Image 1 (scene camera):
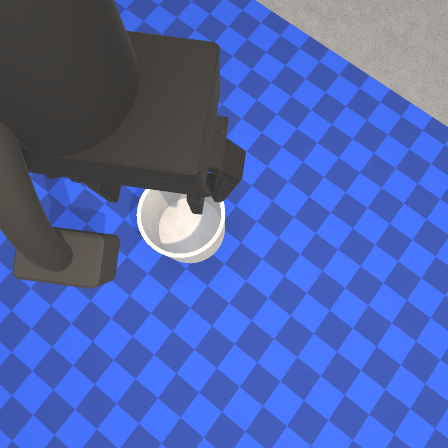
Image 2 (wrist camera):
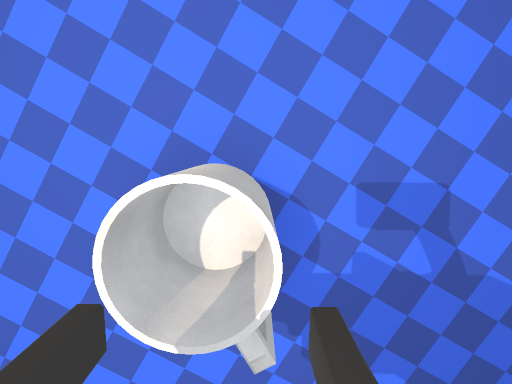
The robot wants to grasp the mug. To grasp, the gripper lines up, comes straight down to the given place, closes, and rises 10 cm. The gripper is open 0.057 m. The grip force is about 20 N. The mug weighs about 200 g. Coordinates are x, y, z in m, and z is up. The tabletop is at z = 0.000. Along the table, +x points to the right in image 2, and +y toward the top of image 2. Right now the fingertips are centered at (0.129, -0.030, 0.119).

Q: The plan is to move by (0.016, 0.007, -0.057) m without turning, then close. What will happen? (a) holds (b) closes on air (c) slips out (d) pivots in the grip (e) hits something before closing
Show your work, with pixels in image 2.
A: Open fingertips: (201, 240) and (321, 242)
Their height above the table: 0.062 m
Way in: clear.
The fingers overlap it by 0.020 m from their tips.
Width at the pads: 0.005 m
Once gripped, the pads press on it about 10° from head-on.
Weight: about 200 g
Center of mass: (212, 243), 0.035 m horizontally from the middle of where it's gripped
The pads can hold that.
Answer: a

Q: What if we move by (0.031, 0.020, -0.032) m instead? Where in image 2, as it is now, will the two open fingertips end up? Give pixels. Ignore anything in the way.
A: (227, 227) and (377, 229)

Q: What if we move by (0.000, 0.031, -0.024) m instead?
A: (134, 202) and (298, 205)
